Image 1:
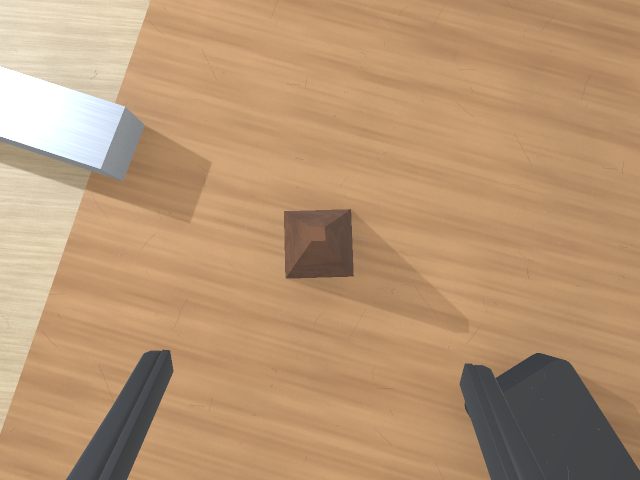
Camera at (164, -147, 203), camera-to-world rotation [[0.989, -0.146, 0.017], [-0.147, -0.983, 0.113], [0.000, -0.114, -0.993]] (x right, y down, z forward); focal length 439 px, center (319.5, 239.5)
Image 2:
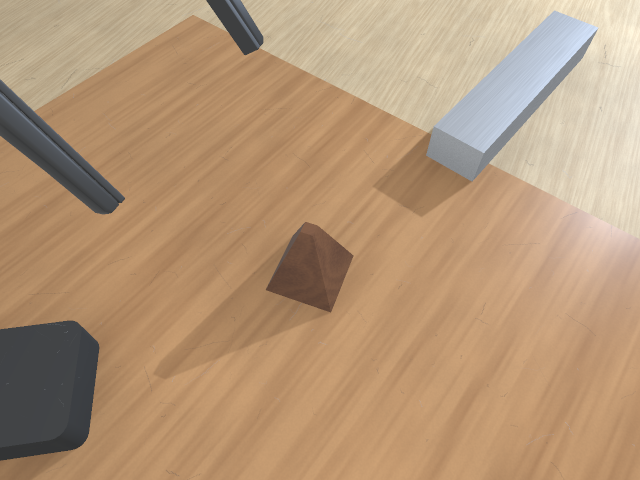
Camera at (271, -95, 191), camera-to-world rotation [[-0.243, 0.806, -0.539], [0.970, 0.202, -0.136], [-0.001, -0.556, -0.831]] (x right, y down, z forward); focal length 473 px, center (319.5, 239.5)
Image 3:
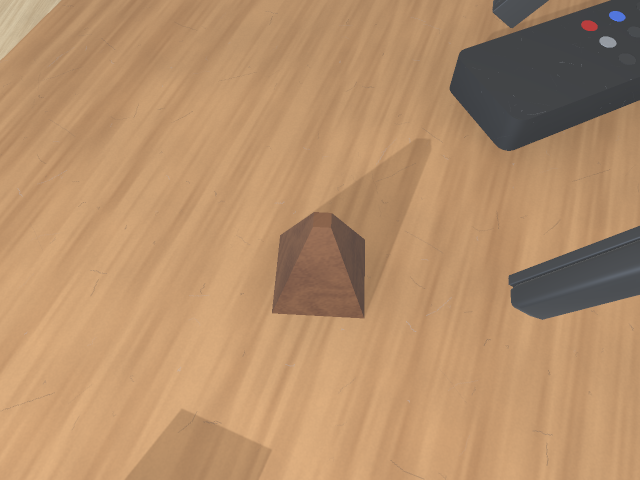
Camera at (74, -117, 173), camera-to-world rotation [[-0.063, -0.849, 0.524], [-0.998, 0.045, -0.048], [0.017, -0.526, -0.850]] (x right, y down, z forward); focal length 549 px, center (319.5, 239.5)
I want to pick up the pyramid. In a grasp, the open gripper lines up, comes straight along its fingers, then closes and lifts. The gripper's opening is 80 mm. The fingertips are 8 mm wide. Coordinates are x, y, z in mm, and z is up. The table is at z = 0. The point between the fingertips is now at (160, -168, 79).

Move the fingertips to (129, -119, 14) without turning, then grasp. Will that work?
No.

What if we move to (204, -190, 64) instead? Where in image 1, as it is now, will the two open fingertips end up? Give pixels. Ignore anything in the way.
(339, 402) and (601, 414)

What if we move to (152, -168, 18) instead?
(202, 339) and (395, 348)
